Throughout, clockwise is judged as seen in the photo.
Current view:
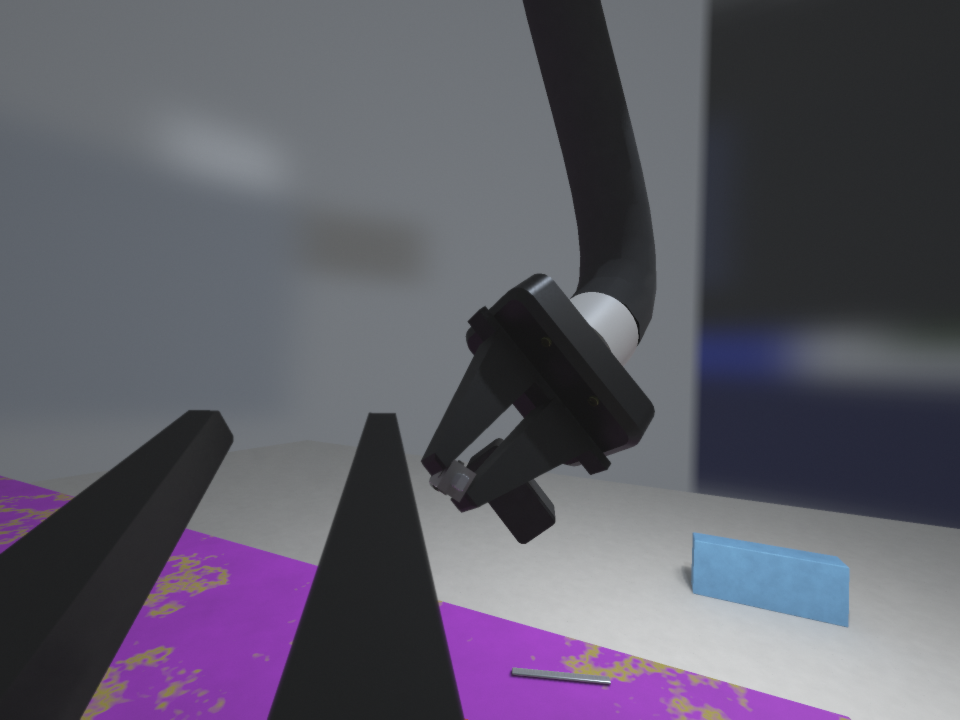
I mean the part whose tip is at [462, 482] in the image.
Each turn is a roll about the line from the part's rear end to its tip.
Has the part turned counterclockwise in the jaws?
yes

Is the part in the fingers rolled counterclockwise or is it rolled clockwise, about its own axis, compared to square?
counterclockwise
